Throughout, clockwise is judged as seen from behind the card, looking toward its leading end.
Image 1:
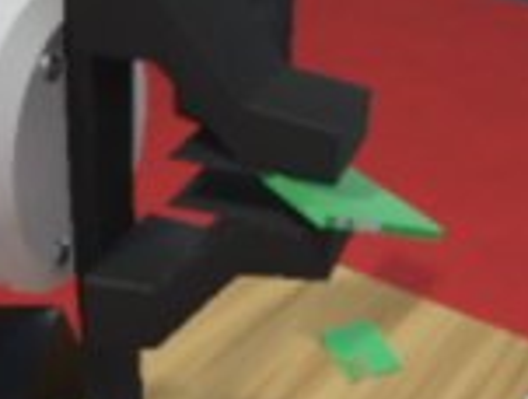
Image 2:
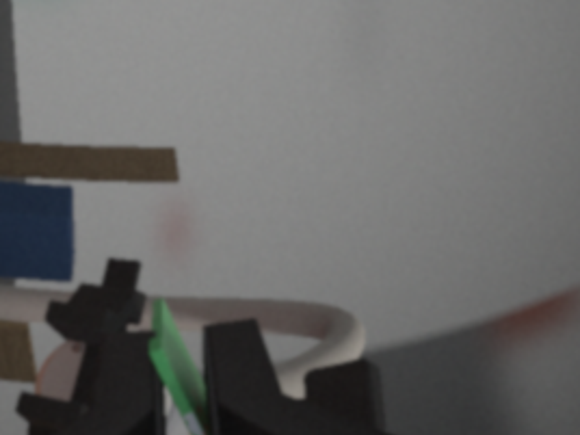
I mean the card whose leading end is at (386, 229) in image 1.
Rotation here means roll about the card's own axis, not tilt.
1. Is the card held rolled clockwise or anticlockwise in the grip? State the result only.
Anticlockwise
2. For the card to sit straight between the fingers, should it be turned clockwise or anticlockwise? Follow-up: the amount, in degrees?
18° clockwise
